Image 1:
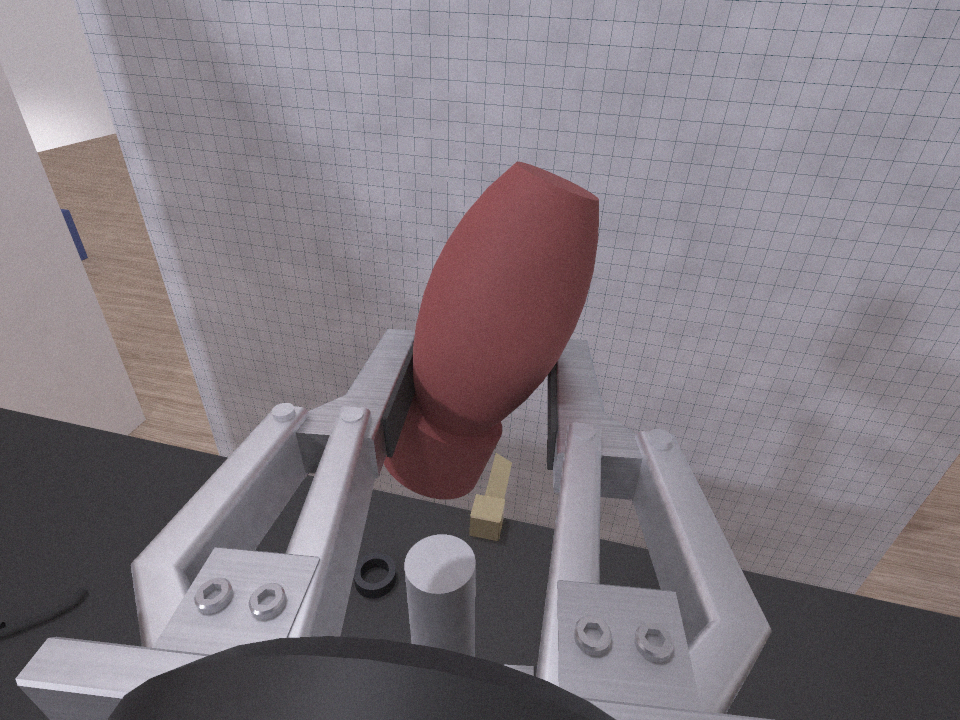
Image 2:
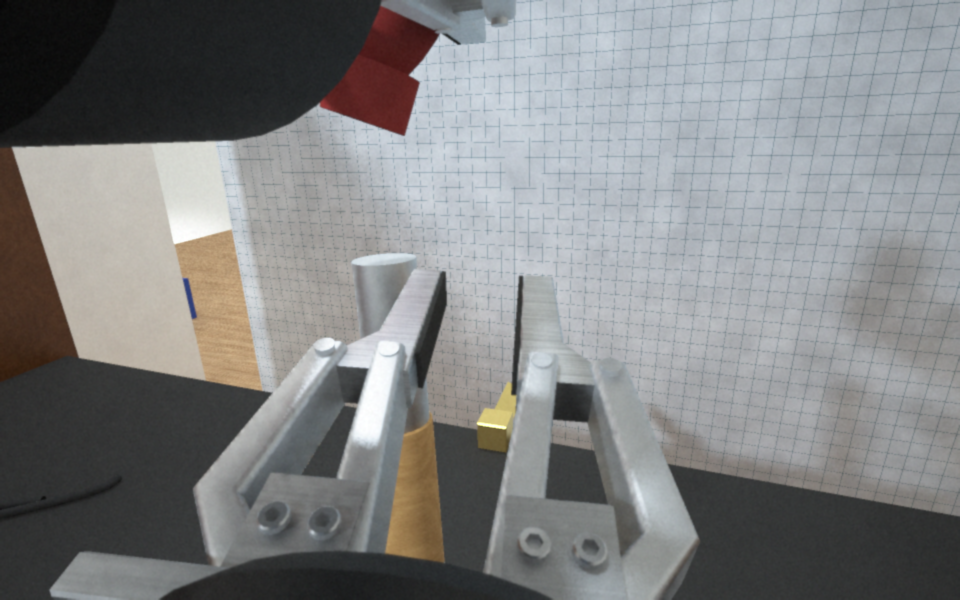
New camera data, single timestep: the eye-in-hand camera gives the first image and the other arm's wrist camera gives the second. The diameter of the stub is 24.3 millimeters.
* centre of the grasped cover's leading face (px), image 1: [430, 461]
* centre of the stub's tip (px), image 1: [440, 562]
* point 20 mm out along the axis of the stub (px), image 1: [438, 520]
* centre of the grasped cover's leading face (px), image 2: [363, 122]
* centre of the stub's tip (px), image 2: [384, 259]
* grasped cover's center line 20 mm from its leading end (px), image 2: [378, 62]
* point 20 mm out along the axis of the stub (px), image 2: [378, 205]
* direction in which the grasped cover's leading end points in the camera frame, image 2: [-0.32, 0.92, 0.25]
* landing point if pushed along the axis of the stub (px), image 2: [377, 261]
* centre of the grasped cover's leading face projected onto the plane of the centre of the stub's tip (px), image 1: [435, 573]

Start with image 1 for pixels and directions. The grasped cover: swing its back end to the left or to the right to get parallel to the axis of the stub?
left

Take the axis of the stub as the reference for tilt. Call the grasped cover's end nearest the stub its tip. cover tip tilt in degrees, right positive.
-22

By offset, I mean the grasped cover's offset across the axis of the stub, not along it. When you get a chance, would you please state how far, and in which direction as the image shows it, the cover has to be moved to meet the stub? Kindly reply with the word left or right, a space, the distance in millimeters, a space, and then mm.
right 1.6 mm

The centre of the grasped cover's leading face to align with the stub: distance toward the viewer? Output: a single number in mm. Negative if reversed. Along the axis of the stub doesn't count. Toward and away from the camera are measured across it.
-4.5

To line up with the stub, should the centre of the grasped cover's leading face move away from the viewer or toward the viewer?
away
